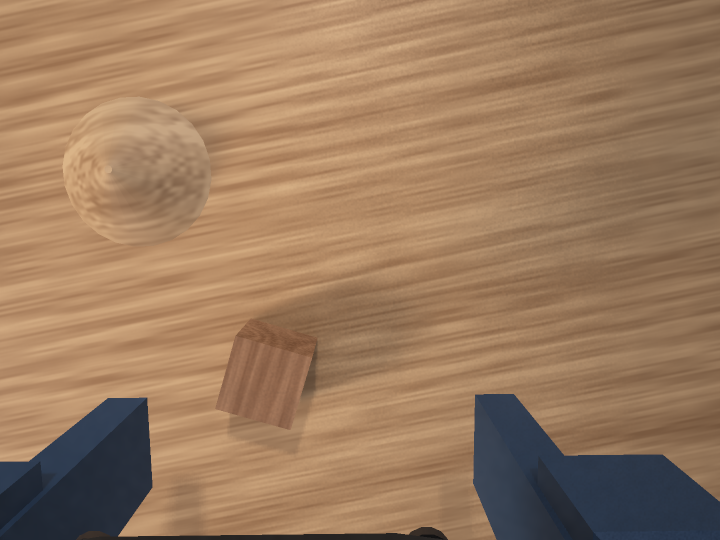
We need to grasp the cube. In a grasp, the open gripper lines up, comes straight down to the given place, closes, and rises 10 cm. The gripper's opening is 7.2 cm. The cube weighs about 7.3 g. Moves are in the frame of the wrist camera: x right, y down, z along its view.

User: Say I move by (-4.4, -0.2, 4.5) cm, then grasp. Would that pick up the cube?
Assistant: No

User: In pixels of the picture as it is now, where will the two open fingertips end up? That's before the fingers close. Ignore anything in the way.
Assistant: (65, 387) and (299, 384)
